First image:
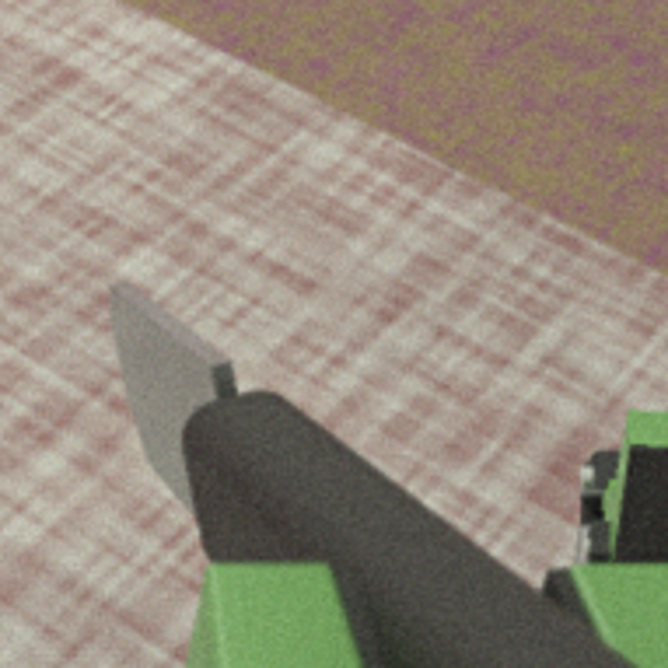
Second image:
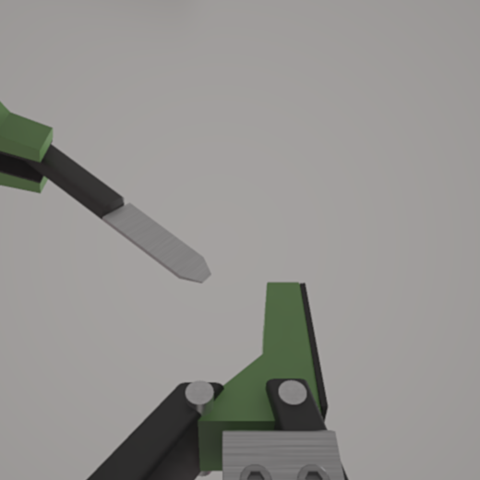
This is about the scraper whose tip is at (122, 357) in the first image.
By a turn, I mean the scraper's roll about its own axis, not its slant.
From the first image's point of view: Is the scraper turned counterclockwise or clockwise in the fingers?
counterclockwise
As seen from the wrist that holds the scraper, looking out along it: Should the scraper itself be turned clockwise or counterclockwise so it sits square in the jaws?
clockwise
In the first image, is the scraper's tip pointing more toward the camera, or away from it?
away
